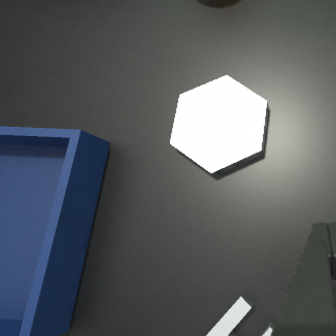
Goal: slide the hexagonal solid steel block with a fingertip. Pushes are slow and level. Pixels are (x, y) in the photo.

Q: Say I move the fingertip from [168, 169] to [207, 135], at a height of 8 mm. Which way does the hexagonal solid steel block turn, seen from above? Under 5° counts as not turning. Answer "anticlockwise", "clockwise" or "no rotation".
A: no rotation
